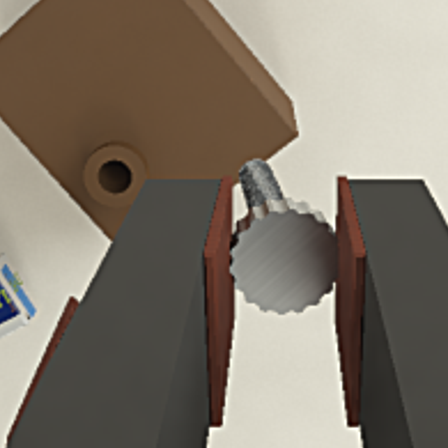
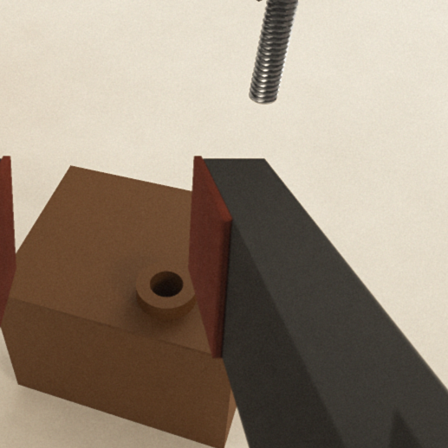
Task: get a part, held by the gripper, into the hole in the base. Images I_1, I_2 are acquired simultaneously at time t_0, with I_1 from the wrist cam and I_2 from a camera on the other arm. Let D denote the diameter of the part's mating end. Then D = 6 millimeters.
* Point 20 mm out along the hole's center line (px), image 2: (165, 220)
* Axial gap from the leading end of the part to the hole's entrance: 32 mm
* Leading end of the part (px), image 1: (256, 175)
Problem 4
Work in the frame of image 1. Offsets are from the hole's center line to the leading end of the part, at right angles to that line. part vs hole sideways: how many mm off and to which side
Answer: 29 mm, right
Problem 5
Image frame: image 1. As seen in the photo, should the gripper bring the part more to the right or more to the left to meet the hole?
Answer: It should bring it more to the left.
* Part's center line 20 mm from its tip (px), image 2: (281, 5)
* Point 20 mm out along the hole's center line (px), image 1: (98, 206)
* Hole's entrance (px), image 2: (166, 284)
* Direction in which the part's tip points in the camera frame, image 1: [-0.13, -0.38, 0.92]
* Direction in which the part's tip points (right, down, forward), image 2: [-0.02, 0.71, 0.70]
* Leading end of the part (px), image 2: (262, 97)
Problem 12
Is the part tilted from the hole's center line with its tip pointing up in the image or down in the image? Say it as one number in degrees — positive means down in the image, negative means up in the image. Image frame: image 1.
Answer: -1
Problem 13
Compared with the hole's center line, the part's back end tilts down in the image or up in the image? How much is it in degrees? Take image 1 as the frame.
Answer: Down, 1°
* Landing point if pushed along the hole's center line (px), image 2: (250, 207)
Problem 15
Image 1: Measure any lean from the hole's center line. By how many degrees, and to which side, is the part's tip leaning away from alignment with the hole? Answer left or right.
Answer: 6 degrees, left
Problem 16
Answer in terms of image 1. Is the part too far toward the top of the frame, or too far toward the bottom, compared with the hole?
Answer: Too far toward the top
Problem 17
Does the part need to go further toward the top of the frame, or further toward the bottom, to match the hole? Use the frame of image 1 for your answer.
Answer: Further toward the bottom
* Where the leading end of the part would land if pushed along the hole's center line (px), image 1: (256, 133)
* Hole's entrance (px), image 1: (115, 176)
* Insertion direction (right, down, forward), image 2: [0.07, 0.68, 0.73]
